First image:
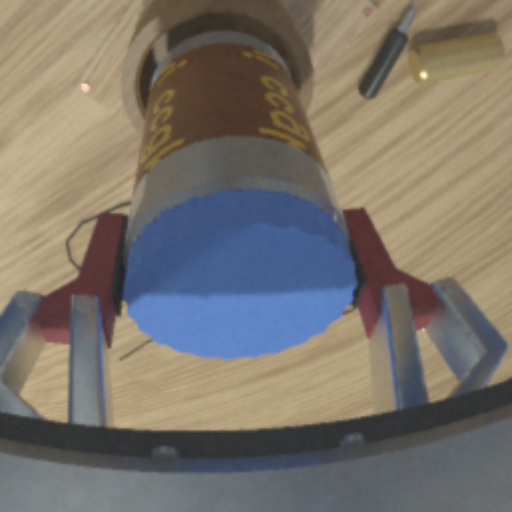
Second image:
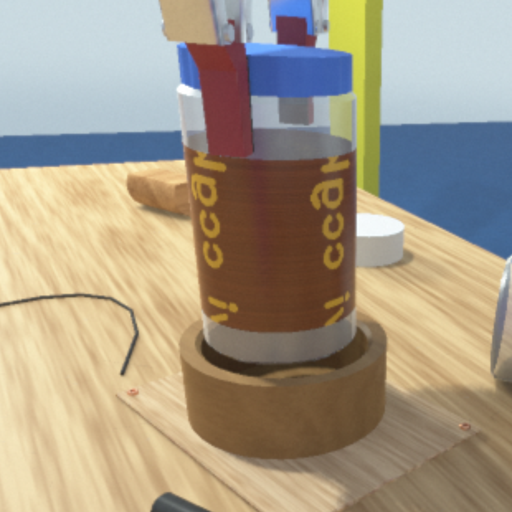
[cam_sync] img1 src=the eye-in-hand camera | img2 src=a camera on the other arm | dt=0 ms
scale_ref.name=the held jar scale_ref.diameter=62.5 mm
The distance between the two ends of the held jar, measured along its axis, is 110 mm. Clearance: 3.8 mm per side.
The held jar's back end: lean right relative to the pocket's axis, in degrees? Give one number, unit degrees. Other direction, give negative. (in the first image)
0
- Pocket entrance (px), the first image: (218, 90)
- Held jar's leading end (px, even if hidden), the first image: (221, 95)
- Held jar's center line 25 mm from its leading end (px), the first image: (224, 126)
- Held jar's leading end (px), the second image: (282, 333)
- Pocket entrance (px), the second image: (286, 337)
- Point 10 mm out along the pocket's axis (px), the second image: (285, 316)
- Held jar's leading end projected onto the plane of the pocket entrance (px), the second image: (282, 338)
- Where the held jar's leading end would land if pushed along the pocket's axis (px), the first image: (221, 92)
